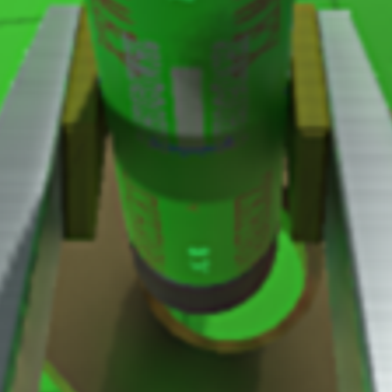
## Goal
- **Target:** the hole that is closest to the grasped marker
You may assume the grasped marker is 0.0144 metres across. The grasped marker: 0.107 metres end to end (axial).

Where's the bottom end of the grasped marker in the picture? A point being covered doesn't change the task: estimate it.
(205,244)
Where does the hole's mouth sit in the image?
(230,256)
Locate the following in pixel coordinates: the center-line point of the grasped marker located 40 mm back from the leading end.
(195,75)
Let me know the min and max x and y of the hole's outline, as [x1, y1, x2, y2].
[153, 182, 307, 334]
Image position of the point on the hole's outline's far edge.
(234,182)
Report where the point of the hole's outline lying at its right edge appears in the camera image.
(307,260)
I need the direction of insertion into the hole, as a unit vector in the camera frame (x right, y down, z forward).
[-0.05, 0.59, 0.81]
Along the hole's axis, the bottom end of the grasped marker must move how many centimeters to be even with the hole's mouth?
0.30 cm
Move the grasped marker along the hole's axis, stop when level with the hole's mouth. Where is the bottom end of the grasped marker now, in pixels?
(204,254)
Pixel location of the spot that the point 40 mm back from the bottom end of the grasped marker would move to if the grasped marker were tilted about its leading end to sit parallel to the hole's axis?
(212,61)
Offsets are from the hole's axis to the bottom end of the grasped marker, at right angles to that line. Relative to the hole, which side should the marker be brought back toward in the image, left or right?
Right
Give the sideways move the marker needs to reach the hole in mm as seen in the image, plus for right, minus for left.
+2.6 mm
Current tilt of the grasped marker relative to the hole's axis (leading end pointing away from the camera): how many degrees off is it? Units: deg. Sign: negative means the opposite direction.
2
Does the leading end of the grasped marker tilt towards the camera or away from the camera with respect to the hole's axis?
away
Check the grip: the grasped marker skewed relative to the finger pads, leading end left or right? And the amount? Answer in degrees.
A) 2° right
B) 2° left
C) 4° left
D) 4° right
A
